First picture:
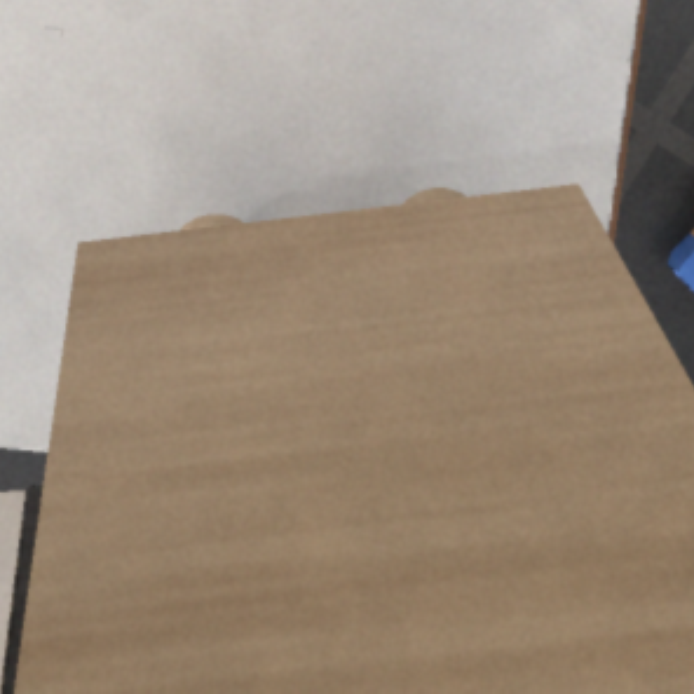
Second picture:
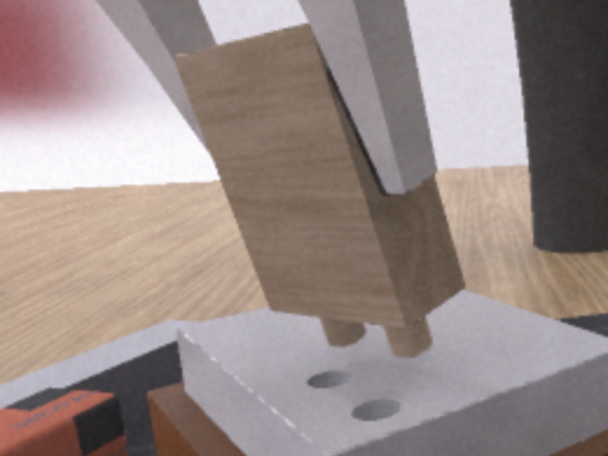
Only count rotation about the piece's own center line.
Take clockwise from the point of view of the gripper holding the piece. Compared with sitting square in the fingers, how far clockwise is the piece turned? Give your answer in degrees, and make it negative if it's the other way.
-3
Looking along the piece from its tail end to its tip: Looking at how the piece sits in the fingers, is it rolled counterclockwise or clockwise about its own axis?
counterclockwise
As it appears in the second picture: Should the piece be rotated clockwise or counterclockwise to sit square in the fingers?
clockwise
